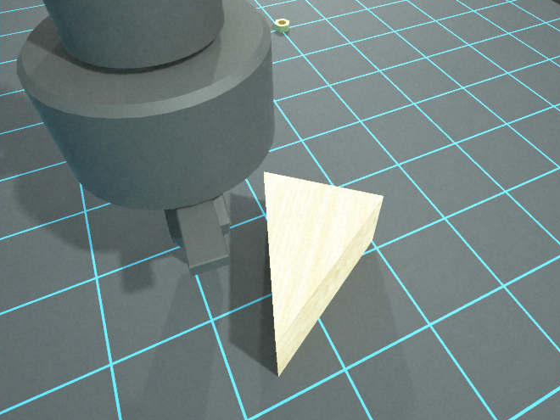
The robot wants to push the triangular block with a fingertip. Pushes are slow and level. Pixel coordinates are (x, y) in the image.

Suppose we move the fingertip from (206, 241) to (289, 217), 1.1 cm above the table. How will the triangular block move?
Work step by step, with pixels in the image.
In the image, it goes mostly right.
The center of mass is at (308, 250). Projected to the push's height, it's at (307, 259).
The push's line passes above the center of mass.
Pushing right, above the center of mass, turns it clockwise.
Answer: It slides, and turns clockwise by about 35° (seen from above).
